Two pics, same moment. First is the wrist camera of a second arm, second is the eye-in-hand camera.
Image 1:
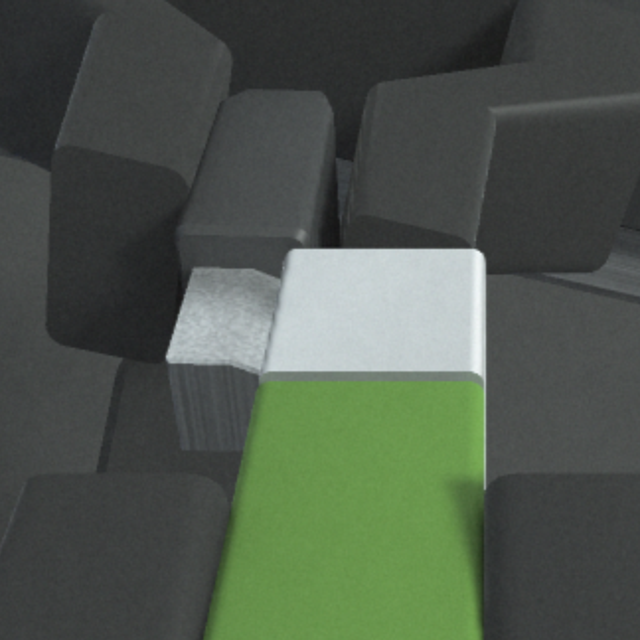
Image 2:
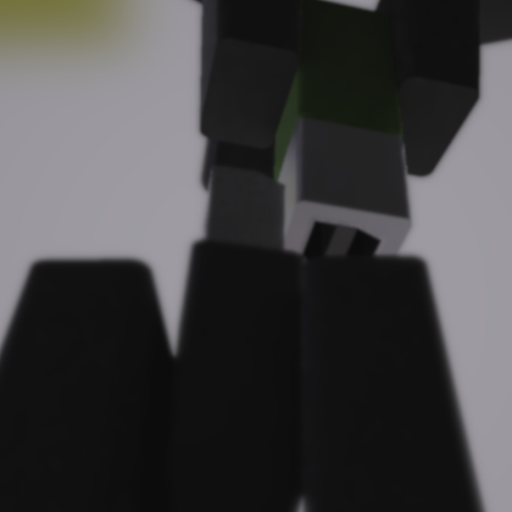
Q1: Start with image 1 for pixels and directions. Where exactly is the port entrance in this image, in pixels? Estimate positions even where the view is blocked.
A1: [389, 338]
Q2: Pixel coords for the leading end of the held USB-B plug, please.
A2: [226, 409]
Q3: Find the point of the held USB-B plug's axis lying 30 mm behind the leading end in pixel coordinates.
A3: [276, 196]
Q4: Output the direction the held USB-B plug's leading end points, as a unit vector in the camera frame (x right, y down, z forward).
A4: [0.00, 0.70, -0.72]
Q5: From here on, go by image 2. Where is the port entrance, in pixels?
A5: [339, 251]
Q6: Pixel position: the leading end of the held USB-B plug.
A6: [243, 197]
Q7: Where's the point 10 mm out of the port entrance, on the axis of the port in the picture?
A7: [342, 326]
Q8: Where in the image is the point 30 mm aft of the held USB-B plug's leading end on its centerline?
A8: [227, 472]
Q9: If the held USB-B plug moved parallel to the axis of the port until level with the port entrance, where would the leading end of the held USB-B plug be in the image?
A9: [244, 194]
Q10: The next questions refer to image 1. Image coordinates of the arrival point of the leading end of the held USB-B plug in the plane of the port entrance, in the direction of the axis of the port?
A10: [225, 412]
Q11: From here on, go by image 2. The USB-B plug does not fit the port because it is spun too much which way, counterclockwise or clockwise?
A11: counterclockwise
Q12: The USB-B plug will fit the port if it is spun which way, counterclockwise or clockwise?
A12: clockwise
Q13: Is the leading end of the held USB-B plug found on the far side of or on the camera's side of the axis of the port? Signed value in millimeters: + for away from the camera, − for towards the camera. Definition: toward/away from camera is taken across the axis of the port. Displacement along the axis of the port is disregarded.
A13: -8.6
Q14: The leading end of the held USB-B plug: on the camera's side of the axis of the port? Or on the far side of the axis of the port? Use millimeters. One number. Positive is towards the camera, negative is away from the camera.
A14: +8.6
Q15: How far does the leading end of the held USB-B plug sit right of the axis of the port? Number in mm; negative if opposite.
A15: -10.0
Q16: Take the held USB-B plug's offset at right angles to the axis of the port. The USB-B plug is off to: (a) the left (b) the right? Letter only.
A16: a
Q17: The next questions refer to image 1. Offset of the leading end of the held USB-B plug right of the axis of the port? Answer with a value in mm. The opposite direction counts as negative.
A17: -10.0
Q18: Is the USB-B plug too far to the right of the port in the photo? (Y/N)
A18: N
